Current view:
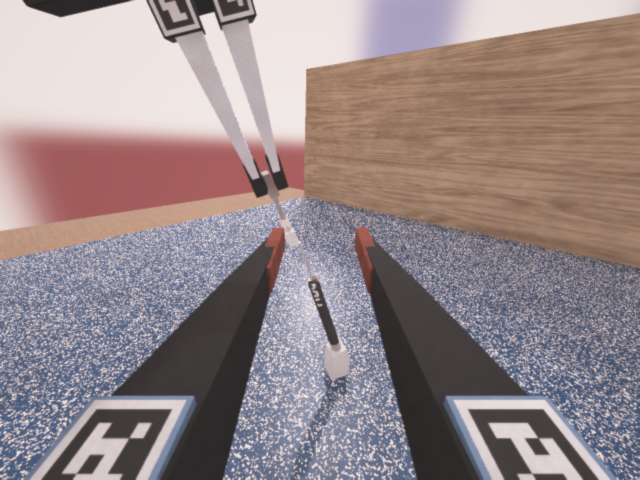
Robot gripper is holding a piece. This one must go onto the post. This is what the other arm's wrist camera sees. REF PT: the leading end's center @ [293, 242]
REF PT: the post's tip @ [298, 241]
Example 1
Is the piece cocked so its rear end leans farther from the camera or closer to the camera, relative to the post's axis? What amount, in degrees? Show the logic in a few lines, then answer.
If it were straight, the piece would be seen about 63° from end-on
It's seen about 55° from end-on
Its rear end leans 63 - 55 = 8° closer to the camera, so its leading end points farther from the camera
Answer: closer, 8°

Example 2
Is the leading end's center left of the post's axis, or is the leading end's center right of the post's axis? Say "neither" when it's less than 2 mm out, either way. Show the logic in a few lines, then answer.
Leading end at [293, 242], post at [298, 241]
Gap along the axis ≈ 1.0 mm
Pushed straight on, it lands at [293, 243]
Its miss has a component of 5.8 px left
Scale that way ≈ 1.27 px/mm
Offset = 5.8 / 1.27 = 4.6 mm
Answer: left
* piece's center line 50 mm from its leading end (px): [270, 185]
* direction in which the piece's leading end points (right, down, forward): [0.24, 0.77, 0.59]
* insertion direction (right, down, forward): [0.26, 0.84, 0.47]
